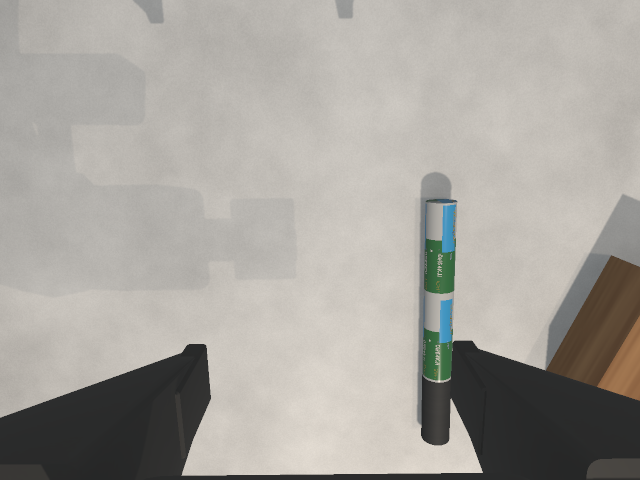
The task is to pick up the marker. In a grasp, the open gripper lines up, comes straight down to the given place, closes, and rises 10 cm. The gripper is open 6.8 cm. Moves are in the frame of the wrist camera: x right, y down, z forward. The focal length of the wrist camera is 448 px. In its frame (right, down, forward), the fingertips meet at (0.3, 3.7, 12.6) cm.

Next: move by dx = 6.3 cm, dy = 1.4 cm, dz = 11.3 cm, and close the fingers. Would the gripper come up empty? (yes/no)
yes

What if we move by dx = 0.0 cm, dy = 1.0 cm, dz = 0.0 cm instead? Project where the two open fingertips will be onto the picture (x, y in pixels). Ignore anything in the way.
(209, 408) and (450, 405)

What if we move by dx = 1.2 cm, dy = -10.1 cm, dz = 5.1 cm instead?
(272, 79) and (444, 75)
